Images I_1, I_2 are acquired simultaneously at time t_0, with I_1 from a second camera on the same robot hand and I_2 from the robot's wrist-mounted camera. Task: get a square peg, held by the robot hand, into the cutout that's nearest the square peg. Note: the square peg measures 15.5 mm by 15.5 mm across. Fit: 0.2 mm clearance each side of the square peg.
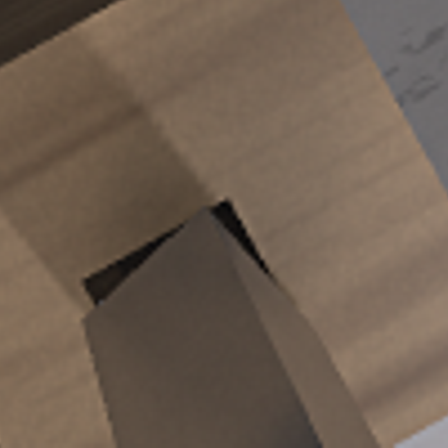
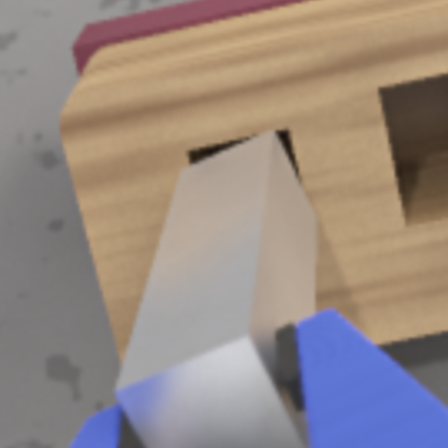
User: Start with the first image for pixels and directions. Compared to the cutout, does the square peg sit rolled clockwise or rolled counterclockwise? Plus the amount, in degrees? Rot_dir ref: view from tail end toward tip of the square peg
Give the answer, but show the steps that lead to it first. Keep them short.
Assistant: Across its tip, its midline runs from (137, 383) to (260, 267)
Matched to the cutout, that would run from (126, 368) to (271, 282)
So it's rolled about 13° counterclockwise
Answer: counterclockwise, 13°
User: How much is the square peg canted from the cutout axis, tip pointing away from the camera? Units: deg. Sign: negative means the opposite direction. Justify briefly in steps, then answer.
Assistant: If it were straight, the square peg would be seen about 26° from end-on
It's seen about 25° from end-on
Its tail end leans 26 - 25 = 1° toward the camera, so its tip points away from the camera
Answer: 1
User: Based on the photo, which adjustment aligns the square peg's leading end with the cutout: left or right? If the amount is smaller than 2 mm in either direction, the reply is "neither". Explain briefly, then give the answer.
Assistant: Tip at (199, 325), cutout at (195, 313)
Gap along the axis ≈ 2.5 mm
Pushed straight in, it lands at (194, 312)
Its miss has a component of 0.4 px left
Scale that way ≈ 10.61 px/mm
Offset = 0.4 / 10.61 = 0.0 mm
Answer: neither
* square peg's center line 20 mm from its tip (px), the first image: (242, 430)
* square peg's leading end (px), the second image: (249, 194)
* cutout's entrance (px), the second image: (249, 188)
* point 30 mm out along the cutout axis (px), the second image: (246, 252)
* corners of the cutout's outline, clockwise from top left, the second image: (186, 150), (289, 128), (310, 226), (210, 248)
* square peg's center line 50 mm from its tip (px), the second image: (228, 325)
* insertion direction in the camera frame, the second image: [0.04, -0.30, 0.95]
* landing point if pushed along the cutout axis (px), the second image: (249, 189)
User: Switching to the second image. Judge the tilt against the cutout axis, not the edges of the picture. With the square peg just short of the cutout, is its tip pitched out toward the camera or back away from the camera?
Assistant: Out toward the camera
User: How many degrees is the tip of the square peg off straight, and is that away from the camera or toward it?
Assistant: 2°, toward the camera
